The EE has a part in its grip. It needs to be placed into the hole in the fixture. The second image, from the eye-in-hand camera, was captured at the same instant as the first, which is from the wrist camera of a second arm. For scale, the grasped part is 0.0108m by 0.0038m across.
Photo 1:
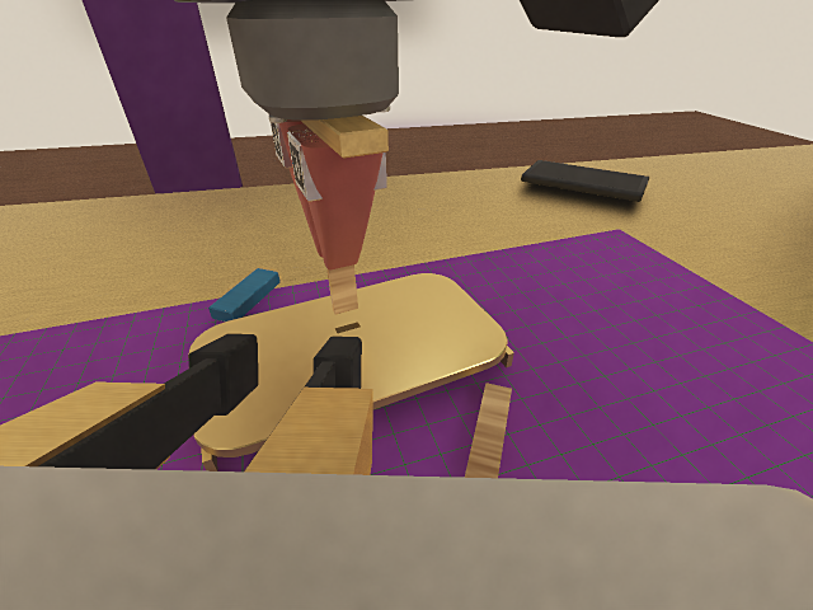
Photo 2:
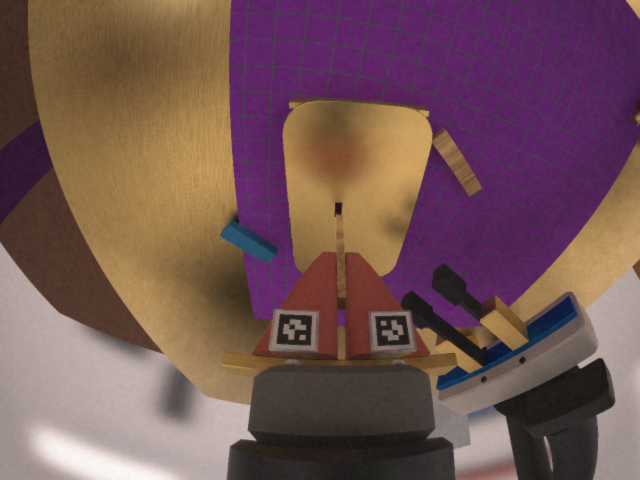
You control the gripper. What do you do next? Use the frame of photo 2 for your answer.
It's lined up and straight, so slide it straight in.

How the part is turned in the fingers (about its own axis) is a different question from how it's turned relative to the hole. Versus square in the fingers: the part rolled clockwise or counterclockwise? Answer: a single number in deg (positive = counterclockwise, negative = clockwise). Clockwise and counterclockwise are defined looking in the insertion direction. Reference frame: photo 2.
0

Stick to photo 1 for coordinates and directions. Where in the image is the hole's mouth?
[347, 327]

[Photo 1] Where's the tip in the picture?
[345, 309]

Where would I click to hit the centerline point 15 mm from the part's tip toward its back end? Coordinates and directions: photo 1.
[342, 281]

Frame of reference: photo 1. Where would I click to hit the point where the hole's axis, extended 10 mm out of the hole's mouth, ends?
[345, 310]

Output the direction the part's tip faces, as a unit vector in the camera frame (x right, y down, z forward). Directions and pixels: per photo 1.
[0.01, 0.81, 0.59]

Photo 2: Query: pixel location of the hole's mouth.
[338, 210]

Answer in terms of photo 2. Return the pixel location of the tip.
[338, 221]

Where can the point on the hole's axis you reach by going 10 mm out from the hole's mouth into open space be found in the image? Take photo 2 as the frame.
[338, 221]

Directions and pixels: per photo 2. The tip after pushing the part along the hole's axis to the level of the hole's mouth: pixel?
[338, 210]

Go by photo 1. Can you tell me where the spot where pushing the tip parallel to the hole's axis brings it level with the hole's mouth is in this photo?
[347, 327]
